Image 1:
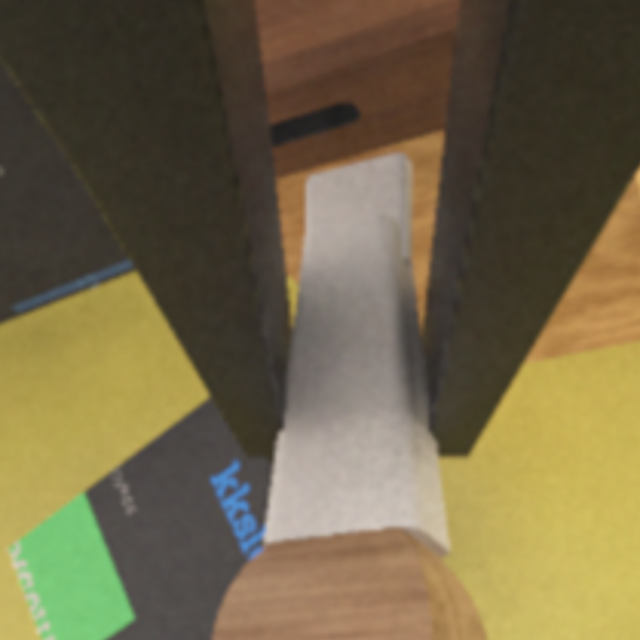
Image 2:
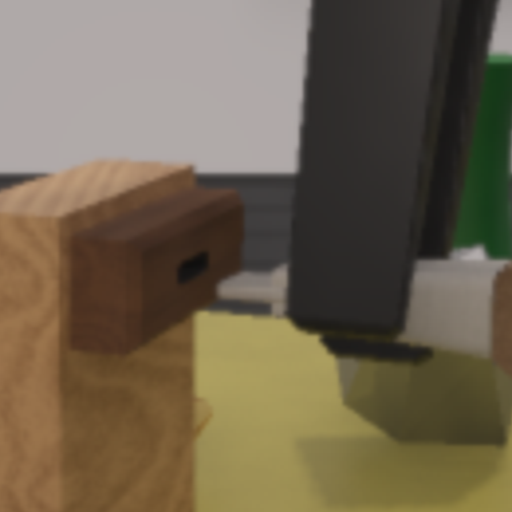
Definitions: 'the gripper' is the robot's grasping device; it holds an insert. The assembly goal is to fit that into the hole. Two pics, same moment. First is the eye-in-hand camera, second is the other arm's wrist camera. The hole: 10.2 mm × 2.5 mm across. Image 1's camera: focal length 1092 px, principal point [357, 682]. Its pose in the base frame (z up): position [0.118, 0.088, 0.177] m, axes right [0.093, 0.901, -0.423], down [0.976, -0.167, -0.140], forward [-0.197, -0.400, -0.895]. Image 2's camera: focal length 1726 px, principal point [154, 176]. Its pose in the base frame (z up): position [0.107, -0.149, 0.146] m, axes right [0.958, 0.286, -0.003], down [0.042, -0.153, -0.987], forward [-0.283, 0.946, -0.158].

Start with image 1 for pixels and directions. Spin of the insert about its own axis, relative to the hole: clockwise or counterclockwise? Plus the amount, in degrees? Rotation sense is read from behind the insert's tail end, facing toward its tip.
2 degrees clockwise

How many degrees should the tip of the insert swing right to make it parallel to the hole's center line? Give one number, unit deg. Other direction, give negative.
0

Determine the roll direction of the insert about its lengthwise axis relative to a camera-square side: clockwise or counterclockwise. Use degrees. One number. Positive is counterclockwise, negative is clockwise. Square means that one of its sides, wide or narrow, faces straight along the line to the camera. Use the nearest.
23

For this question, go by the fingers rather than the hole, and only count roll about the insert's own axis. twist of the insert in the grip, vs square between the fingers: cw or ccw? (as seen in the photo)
ccw

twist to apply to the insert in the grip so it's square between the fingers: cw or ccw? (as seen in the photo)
cw

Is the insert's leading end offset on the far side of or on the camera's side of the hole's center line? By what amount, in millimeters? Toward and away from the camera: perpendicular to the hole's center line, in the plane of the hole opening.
0.7 mm to the far side
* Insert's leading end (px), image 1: [357, 170]
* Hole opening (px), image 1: [303, 126]
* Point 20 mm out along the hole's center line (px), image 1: [301, 343]
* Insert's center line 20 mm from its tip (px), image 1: [357, 387]
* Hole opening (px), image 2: [193, 267]
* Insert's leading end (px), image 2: [231, 284]
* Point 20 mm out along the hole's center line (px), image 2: [348, 280]
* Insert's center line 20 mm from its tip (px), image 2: [386, 298]
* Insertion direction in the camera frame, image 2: [-0.92, -0.06, 0.38]
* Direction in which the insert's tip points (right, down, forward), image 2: [-0.92, -0.06, 0.38]
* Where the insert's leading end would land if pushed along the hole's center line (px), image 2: [204, 282]
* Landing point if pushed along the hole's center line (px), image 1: [358, 132]

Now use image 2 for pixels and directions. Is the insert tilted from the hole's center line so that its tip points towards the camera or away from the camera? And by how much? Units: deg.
0 degrees
